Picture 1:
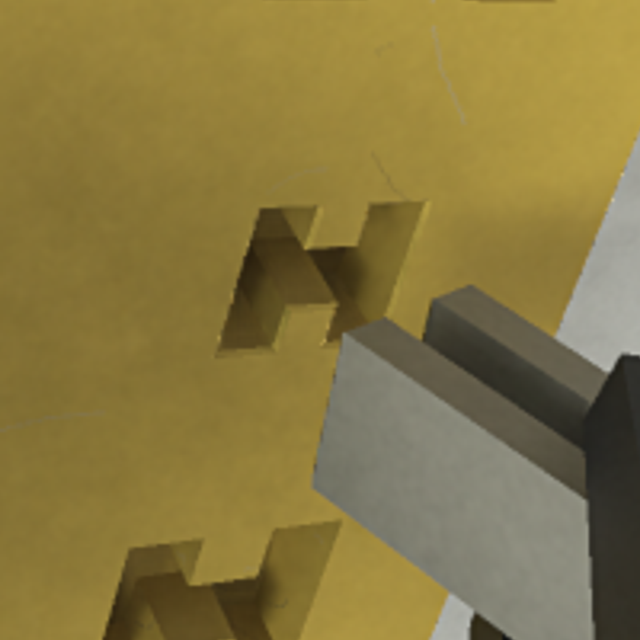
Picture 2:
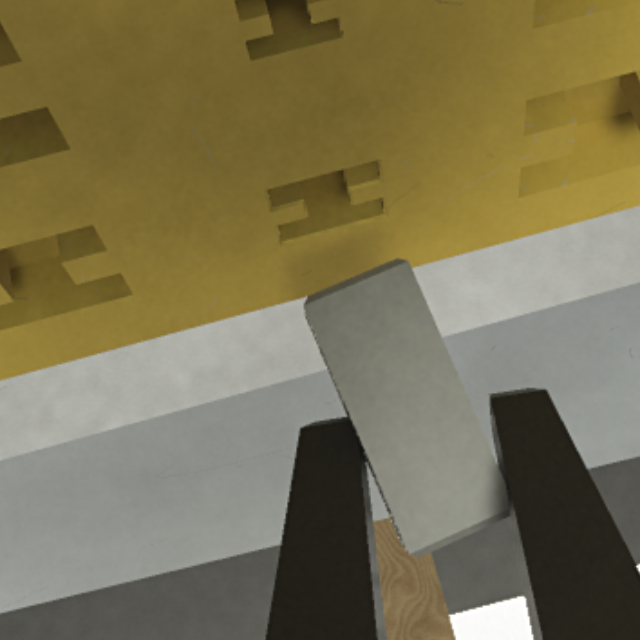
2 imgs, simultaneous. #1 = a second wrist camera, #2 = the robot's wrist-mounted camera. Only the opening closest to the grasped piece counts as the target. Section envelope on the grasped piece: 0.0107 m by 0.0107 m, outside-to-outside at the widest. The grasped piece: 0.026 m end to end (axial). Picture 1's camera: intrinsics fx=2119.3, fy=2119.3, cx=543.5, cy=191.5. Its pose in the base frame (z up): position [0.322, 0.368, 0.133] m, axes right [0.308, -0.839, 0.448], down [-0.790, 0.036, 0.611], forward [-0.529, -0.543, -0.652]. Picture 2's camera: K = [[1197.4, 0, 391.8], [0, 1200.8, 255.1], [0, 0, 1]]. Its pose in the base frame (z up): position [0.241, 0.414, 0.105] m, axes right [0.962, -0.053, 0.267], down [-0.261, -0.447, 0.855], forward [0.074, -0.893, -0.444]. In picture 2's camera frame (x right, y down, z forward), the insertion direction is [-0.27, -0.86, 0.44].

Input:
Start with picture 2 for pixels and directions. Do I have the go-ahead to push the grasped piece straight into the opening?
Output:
No. Tilt the grasped piece's rear end 7 degrees left and 20 degrees towards the camera, pivoting on its tip. Then slide it straight in.
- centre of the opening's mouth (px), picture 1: (323, 279)
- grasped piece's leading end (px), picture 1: (383, 378)
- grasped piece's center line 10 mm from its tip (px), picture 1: (508, 466)
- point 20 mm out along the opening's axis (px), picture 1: (461, 510)
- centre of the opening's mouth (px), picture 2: (328, 204)
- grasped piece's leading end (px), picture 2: (351, 282)
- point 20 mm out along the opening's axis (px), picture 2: (380, 383)
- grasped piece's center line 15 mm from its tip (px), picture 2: (412, 425)
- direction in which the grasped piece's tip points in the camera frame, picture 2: [-0.40, -0.91, 0.10]
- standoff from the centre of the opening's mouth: 9.1 mm
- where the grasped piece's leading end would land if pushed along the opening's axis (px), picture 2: (329, 204)
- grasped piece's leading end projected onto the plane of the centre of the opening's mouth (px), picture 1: (324, 279)
